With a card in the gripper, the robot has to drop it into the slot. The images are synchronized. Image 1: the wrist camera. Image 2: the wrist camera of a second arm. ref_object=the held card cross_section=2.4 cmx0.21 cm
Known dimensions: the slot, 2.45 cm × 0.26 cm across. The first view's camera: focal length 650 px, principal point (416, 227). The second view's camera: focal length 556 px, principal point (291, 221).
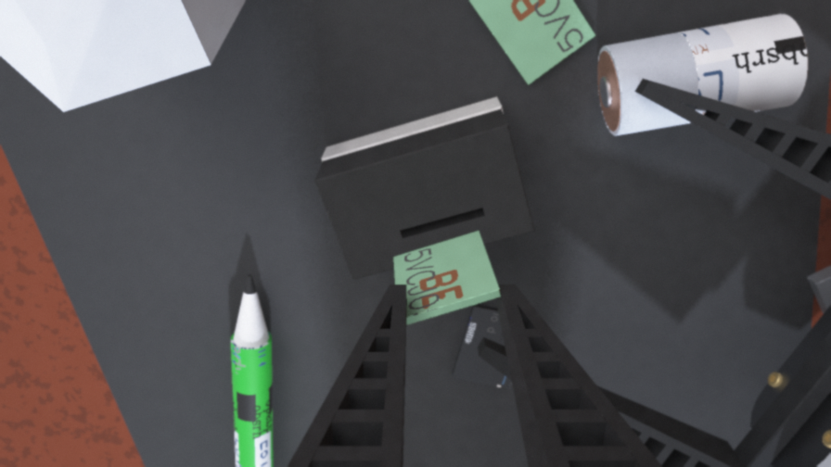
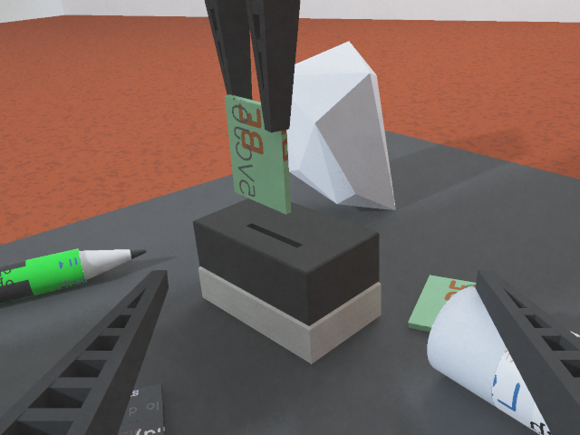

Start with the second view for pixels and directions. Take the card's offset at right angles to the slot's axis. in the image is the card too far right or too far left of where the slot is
too far left
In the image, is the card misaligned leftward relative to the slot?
Yes
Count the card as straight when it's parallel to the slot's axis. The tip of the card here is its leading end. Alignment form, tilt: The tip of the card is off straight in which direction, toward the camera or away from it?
The tip is off straight by 3° away from the camera.
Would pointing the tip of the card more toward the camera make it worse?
No
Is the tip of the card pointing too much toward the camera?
No
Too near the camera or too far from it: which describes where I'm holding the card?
Too far from it.
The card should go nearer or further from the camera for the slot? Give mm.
Nearer, 0.8 mm.
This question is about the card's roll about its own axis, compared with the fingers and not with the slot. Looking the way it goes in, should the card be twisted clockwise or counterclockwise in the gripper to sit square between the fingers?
It should be twisted clockwise in the gripper.
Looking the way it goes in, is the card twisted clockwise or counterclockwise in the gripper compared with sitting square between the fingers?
It's twisted counterclockwise in the gripper.
